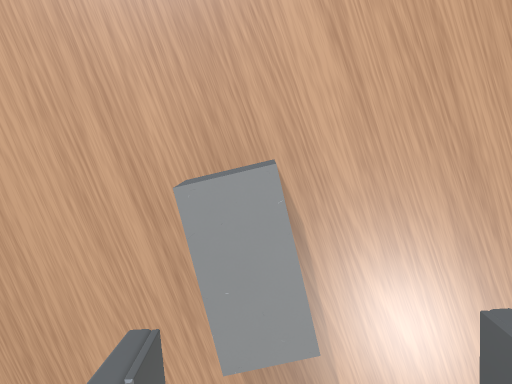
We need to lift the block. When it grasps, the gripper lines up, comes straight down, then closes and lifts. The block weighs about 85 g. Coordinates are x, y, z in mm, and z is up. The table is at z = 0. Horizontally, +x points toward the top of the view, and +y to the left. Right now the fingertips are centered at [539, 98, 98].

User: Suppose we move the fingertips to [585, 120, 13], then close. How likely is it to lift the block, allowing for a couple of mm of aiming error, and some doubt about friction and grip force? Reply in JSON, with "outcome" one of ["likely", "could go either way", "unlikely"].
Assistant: {"outcome": "unlikely"}

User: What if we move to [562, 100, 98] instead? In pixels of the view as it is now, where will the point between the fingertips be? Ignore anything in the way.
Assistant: [310, 264]
